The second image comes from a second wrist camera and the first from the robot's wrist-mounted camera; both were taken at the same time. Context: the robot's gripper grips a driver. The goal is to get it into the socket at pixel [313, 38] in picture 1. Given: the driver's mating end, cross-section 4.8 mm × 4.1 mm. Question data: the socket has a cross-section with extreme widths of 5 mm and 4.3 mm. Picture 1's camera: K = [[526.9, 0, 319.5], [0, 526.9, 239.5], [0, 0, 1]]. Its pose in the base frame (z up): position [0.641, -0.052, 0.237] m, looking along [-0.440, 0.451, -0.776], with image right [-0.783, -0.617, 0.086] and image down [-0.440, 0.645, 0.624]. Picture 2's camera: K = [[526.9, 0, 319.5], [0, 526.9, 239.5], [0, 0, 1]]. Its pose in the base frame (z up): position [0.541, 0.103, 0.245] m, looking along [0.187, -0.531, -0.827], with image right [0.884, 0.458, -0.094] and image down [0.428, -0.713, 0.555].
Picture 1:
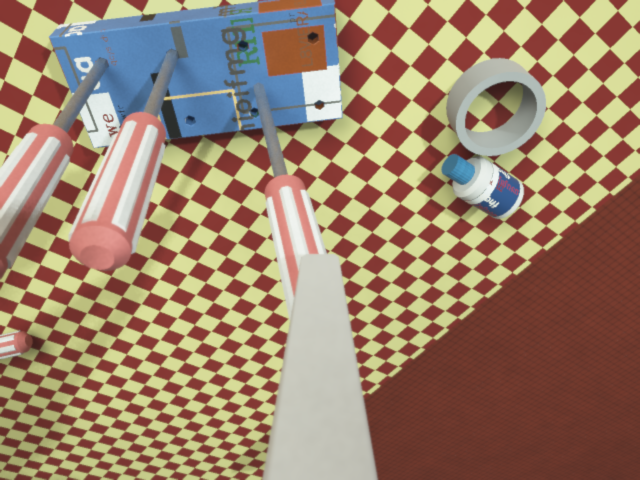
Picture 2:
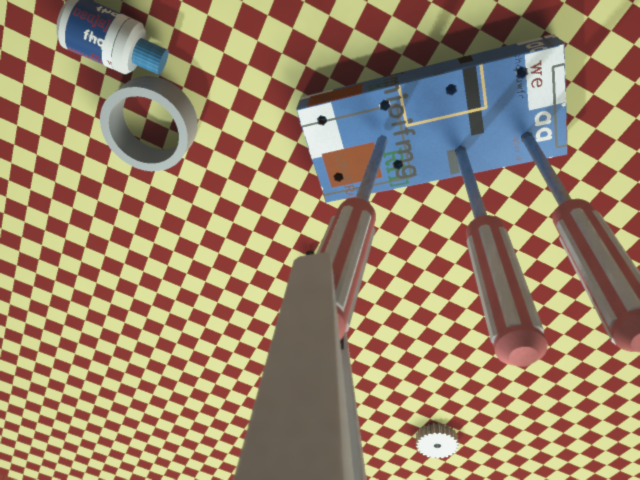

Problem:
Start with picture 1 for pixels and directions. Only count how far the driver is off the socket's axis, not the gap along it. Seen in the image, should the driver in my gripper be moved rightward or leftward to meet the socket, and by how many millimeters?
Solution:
Rightward, 25 mm

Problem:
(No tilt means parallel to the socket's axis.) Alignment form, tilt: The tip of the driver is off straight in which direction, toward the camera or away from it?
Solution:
The tip is off straight by 4° toward the camera.

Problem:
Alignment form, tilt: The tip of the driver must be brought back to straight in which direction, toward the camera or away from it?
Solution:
The tip must be brought back 4° away from the camera.

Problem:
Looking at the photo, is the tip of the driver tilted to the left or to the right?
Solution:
To the left.

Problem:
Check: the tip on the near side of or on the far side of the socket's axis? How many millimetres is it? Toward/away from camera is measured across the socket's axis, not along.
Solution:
17 mm to the far side

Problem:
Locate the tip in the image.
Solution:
(258,87)

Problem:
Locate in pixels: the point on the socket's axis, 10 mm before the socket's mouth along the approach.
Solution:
(315,46)

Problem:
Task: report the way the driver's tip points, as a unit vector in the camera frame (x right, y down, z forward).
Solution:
[-0.20, -0.67, 0.72]

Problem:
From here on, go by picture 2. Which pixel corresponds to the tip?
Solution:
(382,139)

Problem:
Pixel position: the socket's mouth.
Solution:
(338,177)

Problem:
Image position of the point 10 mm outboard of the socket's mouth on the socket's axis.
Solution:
(337,186)

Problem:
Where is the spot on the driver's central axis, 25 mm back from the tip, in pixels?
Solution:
(375,160)

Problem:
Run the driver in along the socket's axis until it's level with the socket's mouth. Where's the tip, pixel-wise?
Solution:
(382,135)

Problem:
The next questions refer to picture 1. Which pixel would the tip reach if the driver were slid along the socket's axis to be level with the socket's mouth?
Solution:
(258,82)

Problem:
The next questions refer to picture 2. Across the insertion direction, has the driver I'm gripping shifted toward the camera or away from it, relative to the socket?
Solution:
It has shifted toward the camera.

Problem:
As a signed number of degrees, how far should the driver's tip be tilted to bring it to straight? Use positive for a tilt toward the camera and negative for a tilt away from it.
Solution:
+3°

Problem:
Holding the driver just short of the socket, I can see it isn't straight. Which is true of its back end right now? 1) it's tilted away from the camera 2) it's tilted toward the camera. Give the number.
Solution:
2
